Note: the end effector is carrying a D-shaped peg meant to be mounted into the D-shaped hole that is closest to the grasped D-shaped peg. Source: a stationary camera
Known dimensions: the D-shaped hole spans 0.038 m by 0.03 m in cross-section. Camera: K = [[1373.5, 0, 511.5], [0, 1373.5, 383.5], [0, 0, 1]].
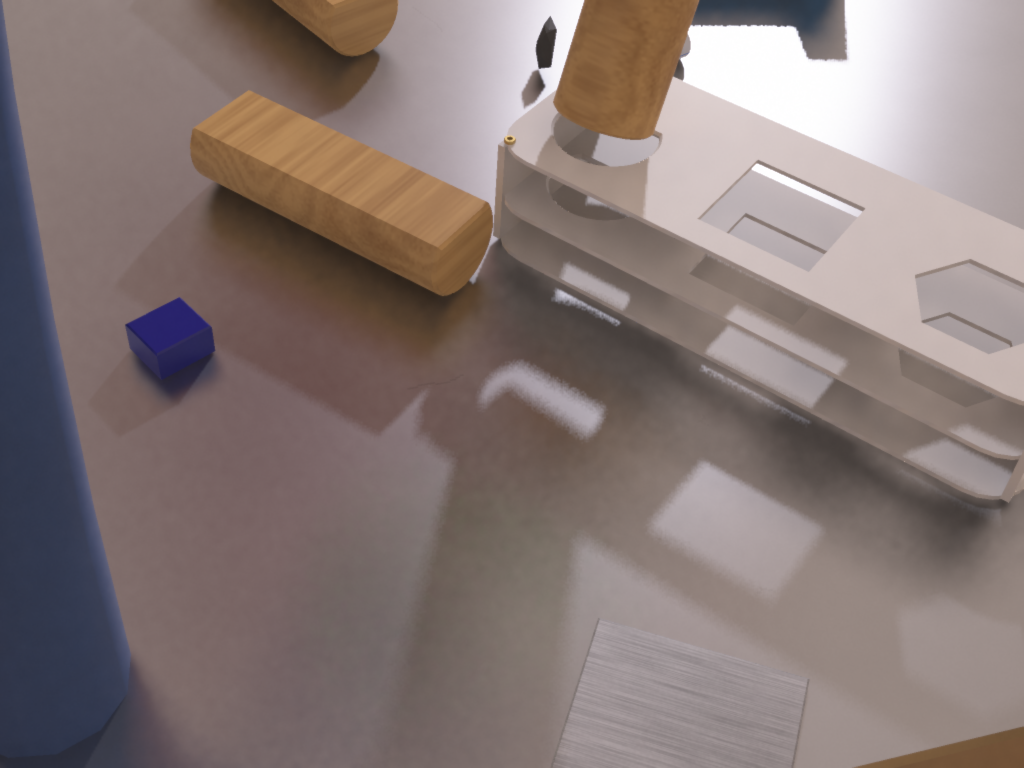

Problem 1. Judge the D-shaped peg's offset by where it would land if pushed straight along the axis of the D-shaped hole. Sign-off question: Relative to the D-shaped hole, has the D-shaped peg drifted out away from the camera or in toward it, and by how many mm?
In toward the camera, 2 mm
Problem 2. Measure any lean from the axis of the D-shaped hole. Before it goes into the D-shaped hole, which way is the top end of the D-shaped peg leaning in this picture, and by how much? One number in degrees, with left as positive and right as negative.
-11°
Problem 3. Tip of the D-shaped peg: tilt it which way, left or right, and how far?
11° to the right
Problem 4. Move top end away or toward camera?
toward
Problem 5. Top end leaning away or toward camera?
away
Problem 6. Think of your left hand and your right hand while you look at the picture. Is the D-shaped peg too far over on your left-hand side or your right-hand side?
It's too far over on the left-hand side.
